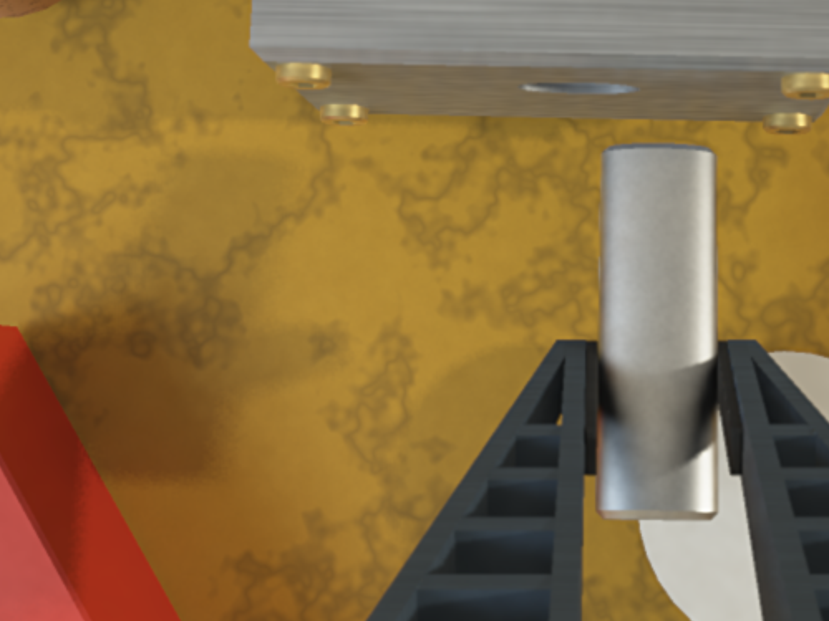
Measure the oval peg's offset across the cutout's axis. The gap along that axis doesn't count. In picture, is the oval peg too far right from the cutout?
Yes
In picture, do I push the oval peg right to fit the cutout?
No
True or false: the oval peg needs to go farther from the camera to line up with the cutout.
False
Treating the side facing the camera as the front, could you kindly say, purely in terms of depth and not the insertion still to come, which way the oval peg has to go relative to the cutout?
Toward the front
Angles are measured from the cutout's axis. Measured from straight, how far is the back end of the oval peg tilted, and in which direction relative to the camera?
7°, toward the camera
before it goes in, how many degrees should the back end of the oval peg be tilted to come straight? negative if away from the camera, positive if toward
-7°
